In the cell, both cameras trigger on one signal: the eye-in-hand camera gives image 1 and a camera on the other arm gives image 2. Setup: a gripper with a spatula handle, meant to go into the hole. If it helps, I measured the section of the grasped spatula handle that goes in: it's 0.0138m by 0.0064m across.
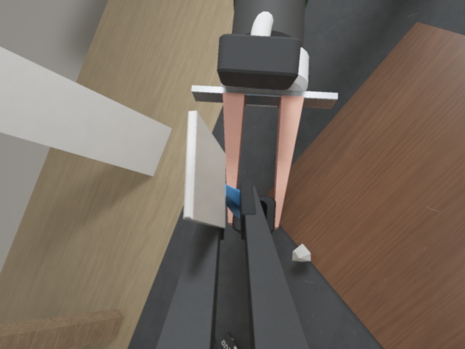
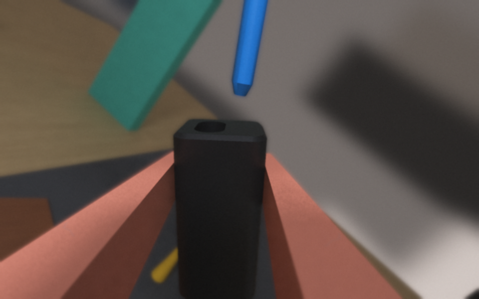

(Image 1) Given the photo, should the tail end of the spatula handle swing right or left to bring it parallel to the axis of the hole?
right

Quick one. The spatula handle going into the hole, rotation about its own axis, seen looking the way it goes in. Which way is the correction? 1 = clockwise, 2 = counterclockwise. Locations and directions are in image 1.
1
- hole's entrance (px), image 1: (259, 212)
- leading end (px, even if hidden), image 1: (246, 210)
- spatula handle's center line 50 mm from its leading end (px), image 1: (232, 198)
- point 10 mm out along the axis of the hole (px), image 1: (260, 211)
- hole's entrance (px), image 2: (210, 126)
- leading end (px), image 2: (239, 94)
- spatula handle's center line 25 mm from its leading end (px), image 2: (253, 10)
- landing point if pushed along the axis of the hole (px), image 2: (238, 127)
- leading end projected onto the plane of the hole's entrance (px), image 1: (246, 212)

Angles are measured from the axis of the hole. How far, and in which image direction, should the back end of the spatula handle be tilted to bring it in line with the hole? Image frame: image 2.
7.3° to the left
